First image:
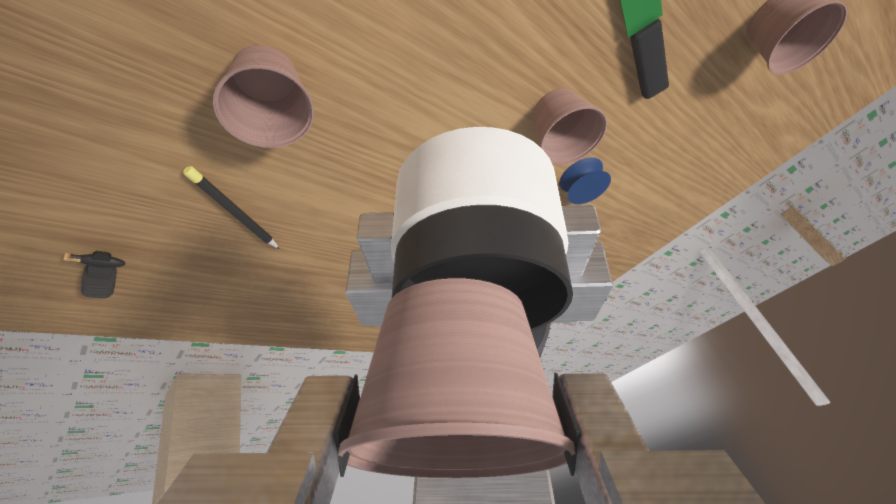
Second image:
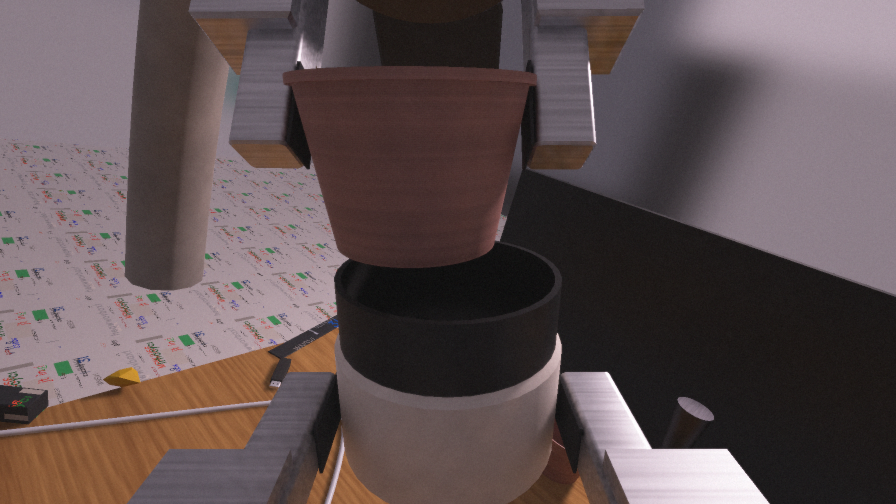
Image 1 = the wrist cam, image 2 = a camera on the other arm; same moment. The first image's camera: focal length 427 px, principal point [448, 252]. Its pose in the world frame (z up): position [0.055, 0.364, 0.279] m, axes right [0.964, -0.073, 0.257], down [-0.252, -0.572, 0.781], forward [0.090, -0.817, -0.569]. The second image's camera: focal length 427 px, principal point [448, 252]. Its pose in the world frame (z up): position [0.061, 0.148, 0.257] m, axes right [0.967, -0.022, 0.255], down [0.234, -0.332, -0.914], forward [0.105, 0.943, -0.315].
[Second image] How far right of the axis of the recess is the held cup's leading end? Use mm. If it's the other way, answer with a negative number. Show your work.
Leading end at [416, 240], recess at [447, 269]
Gap along the axis ≈ 6.0 mm
Pushed straight in, it lands at [417, 262]
Its miss has a component of 30.8 px left
Scale that way ≈ 3.92 px/mm
Offset = 30.8 / 3.92 = 7.9 mm
So: -7.9

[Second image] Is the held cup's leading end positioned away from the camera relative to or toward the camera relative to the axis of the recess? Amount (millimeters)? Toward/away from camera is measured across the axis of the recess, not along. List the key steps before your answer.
The second image: leading end at [416, 240], recess at [447, 269]
The first image: leading end at [454, 314], recess at [481, 304]
Let g be the gap along the axis, d the offset away from the second image's camera, and s the offset to the right in the second image
s ≈ -7.8 mm
In the second image it looks 7.6 mm out along the axis: 0.93 g + 0.37 d + 0.01 s = 7.6
In the first image it looks 2.7 mm out along the axis: 0.89 g - 0.46 d = 2.7
Solving: g = 6.0 mm, d = 5.7 mm
So: Away, 5.7 mm

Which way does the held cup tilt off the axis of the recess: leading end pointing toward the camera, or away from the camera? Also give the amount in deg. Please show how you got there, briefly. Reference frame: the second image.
If it were straight, the held cup would be seen about 72° from end-on
It's seen about 73° from end-on
Its back end leans 73 - 72 = 1° away from the camera, so its leading end points toward the camera
So: Toward, 1°

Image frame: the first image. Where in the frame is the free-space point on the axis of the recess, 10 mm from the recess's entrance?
[482, 334]

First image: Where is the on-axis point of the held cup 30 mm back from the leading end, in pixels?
[456, 422]

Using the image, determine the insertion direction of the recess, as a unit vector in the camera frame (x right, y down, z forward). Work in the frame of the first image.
[0.00, -0.82, 0.57]

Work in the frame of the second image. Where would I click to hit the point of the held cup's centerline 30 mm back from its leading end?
[413, 117]

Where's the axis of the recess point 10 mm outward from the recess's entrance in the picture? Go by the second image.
[447, 231]

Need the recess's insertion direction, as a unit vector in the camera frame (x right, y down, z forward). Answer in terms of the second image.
[0.00, 0.94, 0.34]

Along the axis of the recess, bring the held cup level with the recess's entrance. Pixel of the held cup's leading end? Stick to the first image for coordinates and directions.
[454, 296]

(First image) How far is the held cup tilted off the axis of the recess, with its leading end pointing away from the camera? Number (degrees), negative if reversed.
1
